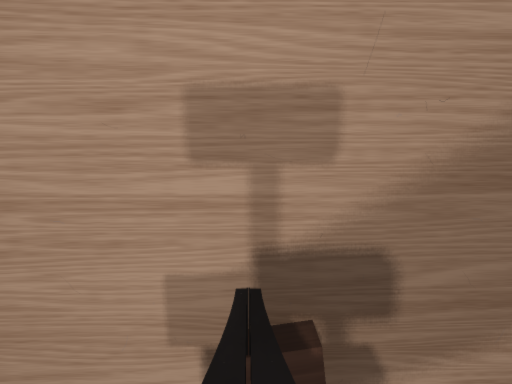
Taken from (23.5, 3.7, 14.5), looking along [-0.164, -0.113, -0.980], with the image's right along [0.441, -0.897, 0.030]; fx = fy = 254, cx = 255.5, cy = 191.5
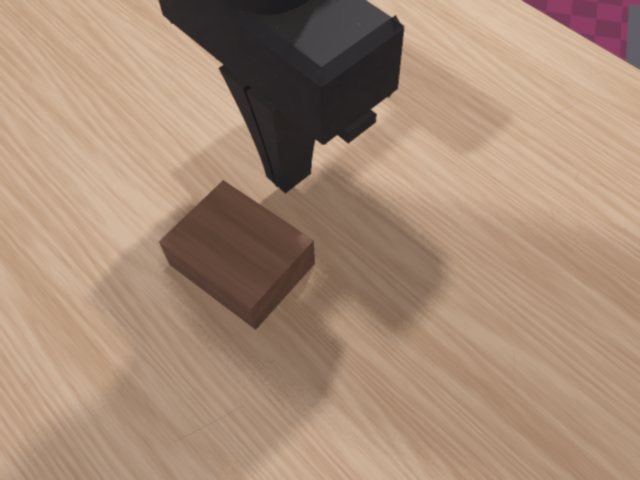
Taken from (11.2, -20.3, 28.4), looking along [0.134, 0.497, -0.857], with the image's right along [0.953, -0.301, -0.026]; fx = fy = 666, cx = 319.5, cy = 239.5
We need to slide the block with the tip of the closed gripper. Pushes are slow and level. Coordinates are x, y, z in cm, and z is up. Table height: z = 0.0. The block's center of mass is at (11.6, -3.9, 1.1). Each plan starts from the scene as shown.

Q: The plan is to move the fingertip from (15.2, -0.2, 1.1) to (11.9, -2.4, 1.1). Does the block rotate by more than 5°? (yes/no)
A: yes

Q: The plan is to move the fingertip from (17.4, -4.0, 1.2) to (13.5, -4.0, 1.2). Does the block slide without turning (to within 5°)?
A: No

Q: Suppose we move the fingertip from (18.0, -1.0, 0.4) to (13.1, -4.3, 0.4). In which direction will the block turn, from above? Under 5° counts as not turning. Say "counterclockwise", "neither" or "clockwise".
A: clockwise

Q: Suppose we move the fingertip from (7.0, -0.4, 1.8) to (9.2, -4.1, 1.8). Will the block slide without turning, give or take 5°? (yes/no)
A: no

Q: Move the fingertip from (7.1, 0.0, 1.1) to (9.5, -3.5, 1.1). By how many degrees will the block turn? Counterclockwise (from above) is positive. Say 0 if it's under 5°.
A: 11

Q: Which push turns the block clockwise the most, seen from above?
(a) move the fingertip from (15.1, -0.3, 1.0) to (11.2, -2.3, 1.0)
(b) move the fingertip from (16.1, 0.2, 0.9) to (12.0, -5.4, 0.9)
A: (b)

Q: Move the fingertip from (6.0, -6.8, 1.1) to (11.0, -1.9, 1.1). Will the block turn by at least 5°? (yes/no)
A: yes
